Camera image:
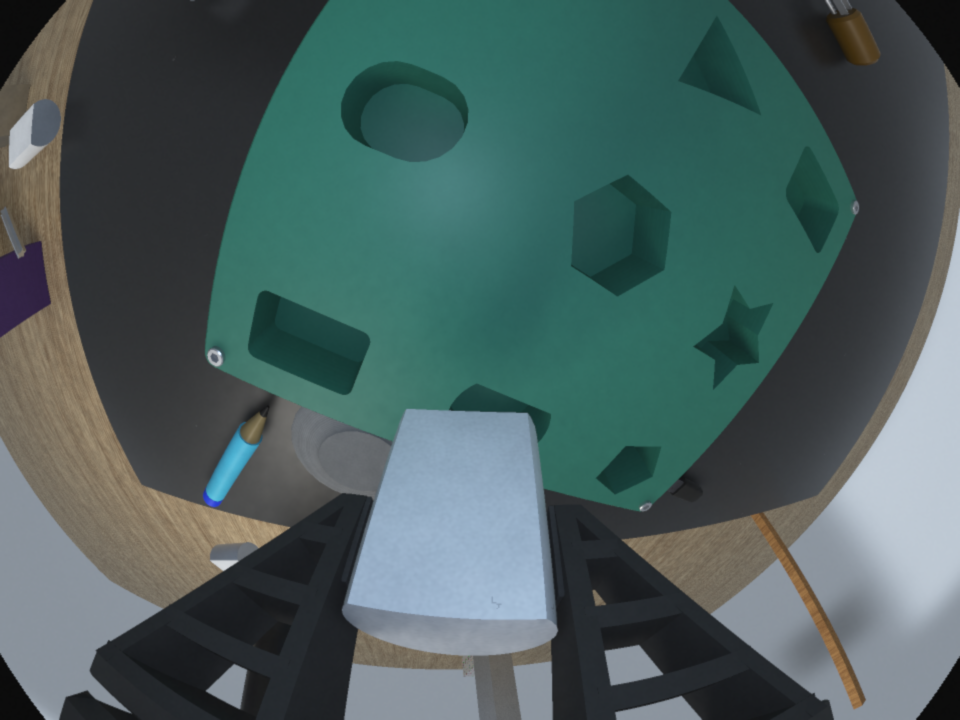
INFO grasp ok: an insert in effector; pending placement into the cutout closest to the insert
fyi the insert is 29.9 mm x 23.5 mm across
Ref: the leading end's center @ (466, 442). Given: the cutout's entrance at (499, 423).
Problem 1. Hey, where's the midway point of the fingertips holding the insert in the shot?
(459, 520)

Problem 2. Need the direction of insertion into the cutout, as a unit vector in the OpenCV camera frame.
[-0.09, -0.51, 0.86]

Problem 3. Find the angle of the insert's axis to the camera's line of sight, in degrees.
43°

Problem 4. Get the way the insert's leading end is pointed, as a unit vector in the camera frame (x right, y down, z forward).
[0.04, -0.52, 0.85]

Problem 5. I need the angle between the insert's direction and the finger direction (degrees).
0°

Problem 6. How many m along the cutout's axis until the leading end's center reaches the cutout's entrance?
0.0239 m

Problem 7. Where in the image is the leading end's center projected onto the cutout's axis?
(512, 483)

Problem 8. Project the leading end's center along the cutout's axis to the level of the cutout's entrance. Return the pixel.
(461, 383)

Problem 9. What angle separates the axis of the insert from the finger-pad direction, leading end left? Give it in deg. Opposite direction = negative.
0

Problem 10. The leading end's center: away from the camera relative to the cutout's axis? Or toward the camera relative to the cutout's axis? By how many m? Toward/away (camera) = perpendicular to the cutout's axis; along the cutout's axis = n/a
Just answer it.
Toward, 0.0160 m

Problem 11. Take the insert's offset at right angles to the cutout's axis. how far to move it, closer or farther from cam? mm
farther, 16.0 mm

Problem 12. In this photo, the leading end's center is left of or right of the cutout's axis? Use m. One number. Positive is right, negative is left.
-0.0088

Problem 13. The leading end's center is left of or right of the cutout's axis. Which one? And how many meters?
Left, 0.0088 m

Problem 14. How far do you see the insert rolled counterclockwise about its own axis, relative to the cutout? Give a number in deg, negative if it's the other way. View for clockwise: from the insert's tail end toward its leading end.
+28

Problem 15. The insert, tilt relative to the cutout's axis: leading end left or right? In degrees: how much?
Right, 7°

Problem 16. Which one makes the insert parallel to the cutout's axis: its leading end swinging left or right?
Left

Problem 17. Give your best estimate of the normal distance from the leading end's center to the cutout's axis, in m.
0.0183 m
